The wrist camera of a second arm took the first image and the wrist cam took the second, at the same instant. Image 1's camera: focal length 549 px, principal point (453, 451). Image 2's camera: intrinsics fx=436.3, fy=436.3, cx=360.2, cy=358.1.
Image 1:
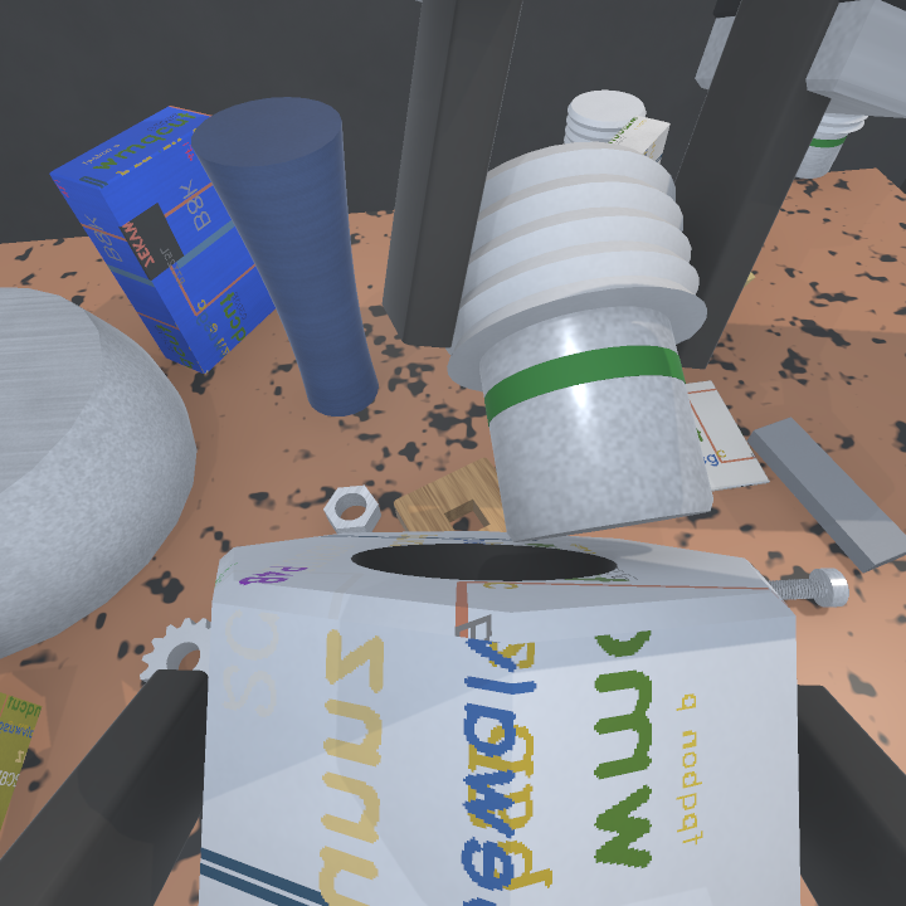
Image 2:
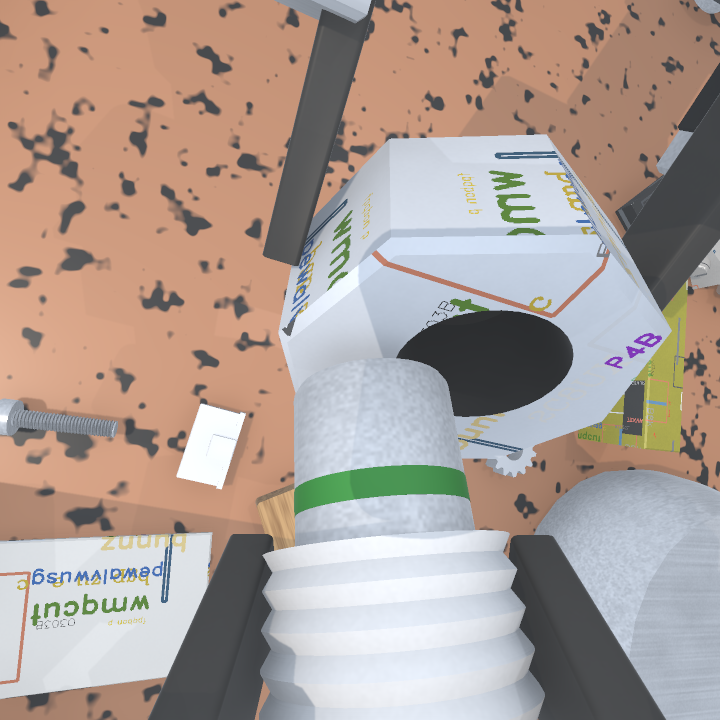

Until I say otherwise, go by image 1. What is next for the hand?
Swing the held piece's rear end 11° right and 6° toward the camera, pivoting on its tip. Move the held piece 16.3 mm left and 12.0 mm toward the camera. Then guide it straight in.
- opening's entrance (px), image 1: (482, 557)
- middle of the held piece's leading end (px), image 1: (607, 527)
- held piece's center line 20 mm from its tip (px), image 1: (580, 392)
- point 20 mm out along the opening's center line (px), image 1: (485, 398)
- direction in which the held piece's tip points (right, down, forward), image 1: [0.15, 0.97, -0.20]
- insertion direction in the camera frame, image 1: [-0.02, 1.00, -0.06]
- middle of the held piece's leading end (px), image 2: (370, 391)
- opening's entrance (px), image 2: (479, 371)
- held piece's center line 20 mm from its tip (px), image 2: (381, 503)
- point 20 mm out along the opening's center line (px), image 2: (497, 474)
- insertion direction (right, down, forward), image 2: [0.03, -0.78, 0.62]
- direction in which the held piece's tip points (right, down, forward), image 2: [-0.08, -0.88, 0.46]
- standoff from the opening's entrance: 3.4 mm
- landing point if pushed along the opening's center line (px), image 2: (370, 377)
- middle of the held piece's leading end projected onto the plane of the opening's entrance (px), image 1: (607, 551)
